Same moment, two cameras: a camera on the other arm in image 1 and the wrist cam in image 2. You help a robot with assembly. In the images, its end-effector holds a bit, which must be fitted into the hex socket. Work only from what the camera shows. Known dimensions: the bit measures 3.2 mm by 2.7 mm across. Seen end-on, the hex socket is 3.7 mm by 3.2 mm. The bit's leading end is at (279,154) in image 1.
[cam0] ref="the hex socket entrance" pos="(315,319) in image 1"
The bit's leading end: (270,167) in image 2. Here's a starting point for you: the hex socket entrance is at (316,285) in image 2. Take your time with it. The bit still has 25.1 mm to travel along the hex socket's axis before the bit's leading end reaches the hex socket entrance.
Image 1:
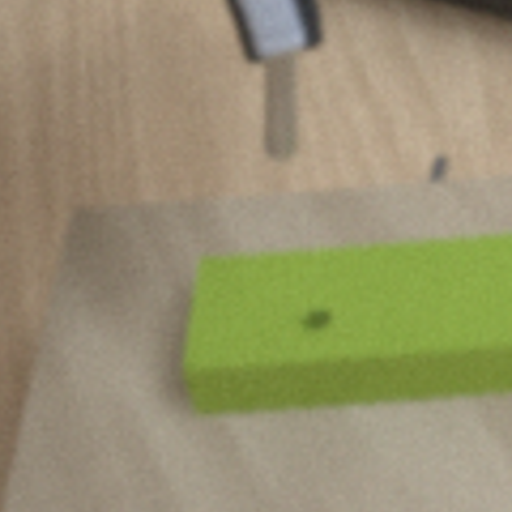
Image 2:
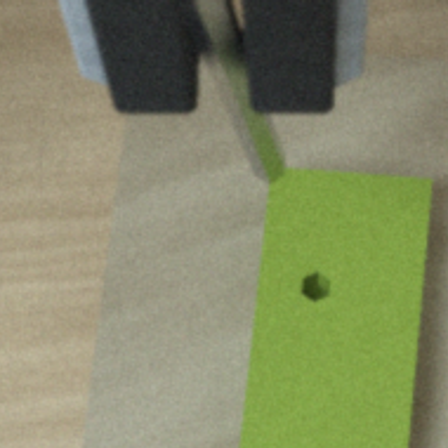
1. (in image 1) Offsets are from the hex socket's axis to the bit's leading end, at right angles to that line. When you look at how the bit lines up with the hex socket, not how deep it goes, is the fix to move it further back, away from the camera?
Yes

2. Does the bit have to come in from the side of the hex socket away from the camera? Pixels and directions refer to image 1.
No
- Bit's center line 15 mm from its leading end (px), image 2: (238,86)

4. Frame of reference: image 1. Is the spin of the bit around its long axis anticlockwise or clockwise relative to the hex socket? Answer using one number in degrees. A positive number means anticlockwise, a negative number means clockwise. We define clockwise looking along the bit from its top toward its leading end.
6.1
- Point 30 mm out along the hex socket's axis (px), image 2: (307,134)
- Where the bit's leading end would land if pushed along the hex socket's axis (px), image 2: (286,286)

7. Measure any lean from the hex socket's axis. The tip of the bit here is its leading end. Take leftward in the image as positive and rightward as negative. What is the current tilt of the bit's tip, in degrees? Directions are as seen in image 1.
8.4°
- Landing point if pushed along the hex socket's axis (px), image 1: (317,340)
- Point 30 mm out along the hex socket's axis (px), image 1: (271,94)
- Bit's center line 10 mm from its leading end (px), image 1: (280,74)

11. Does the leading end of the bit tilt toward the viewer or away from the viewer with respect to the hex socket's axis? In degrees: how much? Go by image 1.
5.4° away

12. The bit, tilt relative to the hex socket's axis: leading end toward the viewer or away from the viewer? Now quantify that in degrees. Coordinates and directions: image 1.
5.4° away

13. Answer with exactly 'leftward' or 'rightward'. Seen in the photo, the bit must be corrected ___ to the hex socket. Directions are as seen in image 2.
rightward

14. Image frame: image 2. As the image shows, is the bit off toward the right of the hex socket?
No
